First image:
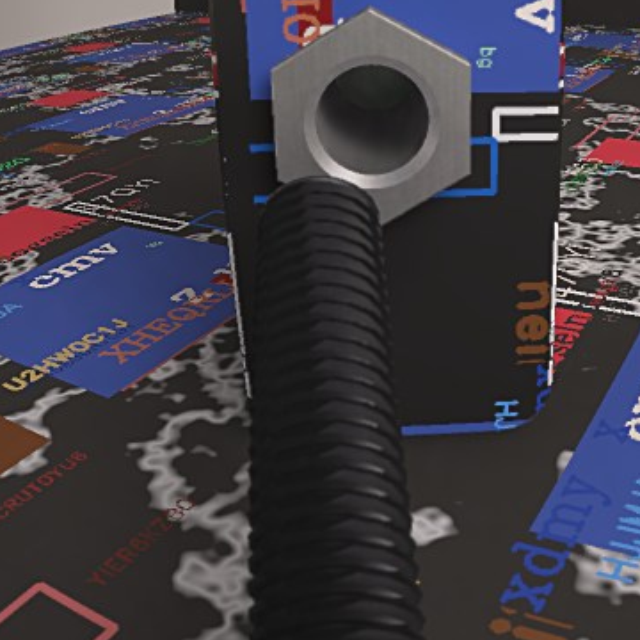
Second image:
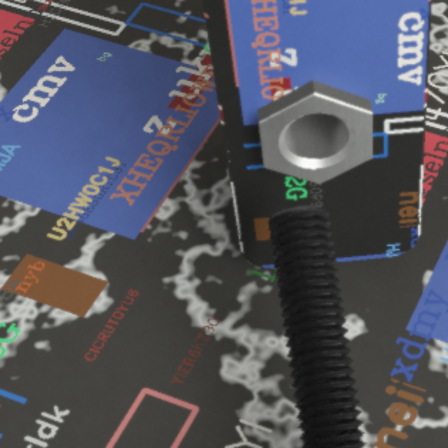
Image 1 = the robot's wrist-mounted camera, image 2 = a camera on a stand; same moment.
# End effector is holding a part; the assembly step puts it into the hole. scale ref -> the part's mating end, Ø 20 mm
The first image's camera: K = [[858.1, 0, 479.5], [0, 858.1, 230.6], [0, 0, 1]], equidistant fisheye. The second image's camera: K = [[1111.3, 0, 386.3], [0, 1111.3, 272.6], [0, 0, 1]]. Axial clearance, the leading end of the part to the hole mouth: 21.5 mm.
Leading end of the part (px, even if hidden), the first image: (319, 220)
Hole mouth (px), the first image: (372, 123)
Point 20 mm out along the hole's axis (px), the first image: (370, 152)
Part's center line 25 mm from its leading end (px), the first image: (321, 338)
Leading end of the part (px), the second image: (297, 215)
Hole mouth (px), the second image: (317, 141)
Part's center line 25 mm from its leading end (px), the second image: (309, 291)
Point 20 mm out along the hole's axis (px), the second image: (323, 187)
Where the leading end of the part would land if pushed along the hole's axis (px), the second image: (292, 166)
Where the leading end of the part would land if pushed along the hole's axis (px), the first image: (327, 180)
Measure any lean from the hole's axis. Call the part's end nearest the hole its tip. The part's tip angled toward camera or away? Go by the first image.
toward
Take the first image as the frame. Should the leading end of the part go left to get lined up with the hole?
No
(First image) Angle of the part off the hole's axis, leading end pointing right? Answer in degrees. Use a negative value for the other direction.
-7
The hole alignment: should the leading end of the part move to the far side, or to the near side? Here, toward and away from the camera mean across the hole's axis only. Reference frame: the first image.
Near side
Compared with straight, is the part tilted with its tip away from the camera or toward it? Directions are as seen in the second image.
It's tilted with its tip toward the camera.
